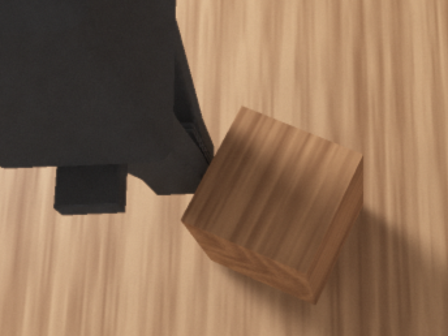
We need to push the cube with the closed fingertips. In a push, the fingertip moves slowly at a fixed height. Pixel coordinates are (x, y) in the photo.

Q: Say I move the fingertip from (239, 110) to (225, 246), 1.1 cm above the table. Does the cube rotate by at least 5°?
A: Yes.
